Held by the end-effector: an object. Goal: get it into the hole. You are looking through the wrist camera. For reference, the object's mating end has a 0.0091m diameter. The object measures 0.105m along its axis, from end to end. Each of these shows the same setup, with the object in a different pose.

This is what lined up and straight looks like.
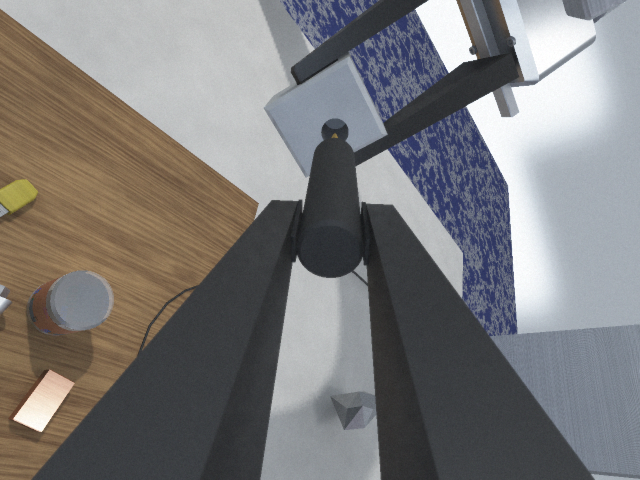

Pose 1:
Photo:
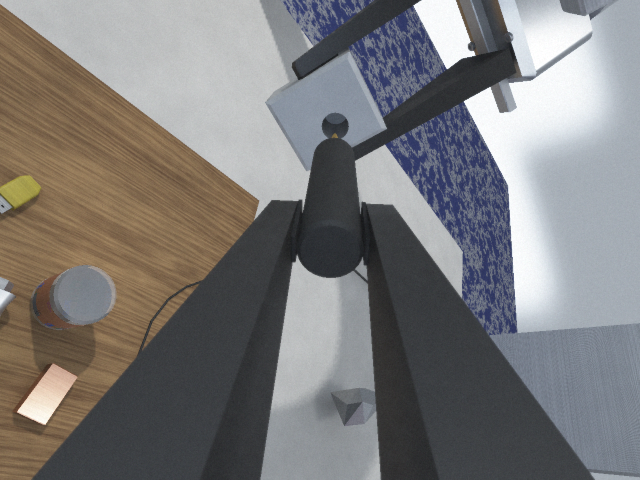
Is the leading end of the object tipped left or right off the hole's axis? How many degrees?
0.0 degrees

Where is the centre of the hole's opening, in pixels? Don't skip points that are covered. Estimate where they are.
(335, 126)

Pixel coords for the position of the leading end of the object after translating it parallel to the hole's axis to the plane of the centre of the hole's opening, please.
(335, 129)

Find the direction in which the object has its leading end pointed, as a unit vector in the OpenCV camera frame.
[0.04, -0.48, 0.88]

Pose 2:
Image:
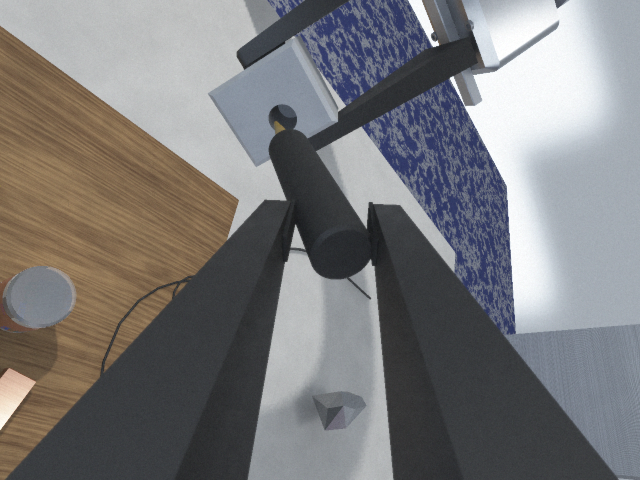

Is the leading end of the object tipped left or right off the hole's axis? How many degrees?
left, 16.2 degrees

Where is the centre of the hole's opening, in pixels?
(282, 119)

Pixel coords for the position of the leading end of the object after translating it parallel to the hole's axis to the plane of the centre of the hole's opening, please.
(276, 121)

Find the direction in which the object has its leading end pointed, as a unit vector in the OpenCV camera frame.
[-0.24, -0.53, 0.82]

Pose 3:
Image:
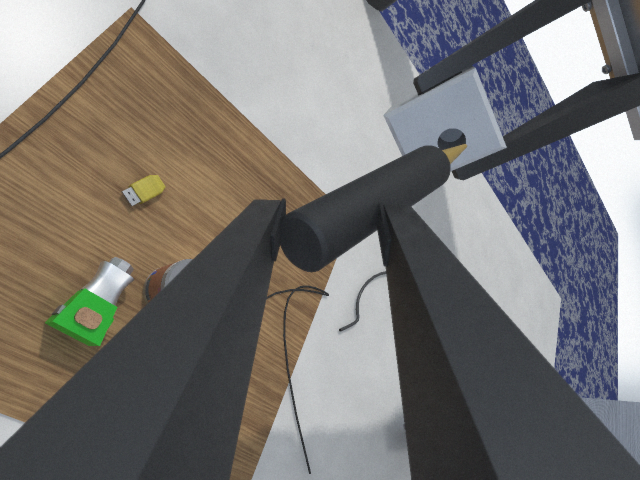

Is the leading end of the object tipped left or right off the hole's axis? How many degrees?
right, 23.3 degrees

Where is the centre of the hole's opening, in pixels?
(451, 142)

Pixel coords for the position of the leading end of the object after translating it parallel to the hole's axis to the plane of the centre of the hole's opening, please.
(462, 135)

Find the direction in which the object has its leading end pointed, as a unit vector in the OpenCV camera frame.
[0.62, -0.38, 0.69]

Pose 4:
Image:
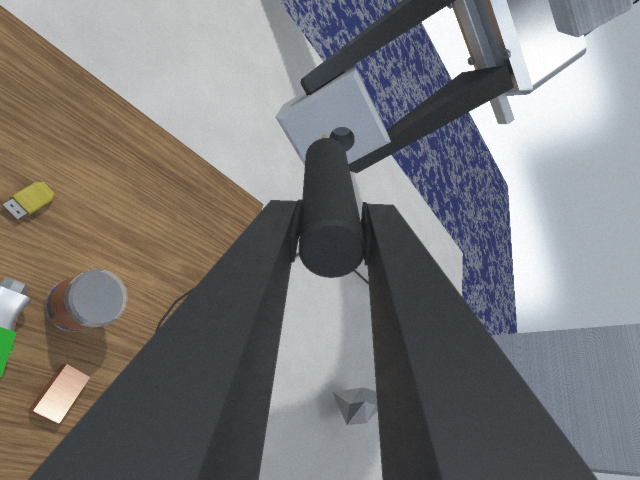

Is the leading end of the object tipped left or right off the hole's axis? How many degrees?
left, 2.8 degrees

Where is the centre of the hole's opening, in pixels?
(341, 139)

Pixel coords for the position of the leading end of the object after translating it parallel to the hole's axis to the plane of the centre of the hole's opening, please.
(325, 126)

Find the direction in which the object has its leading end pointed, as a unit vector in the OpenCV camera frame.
[-0.01, -0.48, 0.88]

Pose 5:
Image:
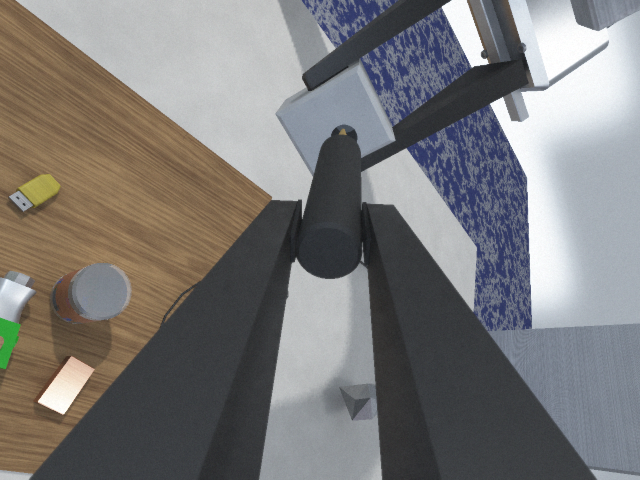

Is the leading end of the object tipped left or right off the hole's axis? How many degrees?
0.0 degrees

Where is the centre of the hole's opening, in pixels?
(344, 138)

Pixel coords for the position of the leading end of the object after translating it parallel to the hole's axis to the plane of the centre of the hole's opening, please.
(343, 124)

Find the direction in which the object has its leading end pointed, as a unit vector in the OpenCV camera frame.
[0.08, -0.50, 0.86]
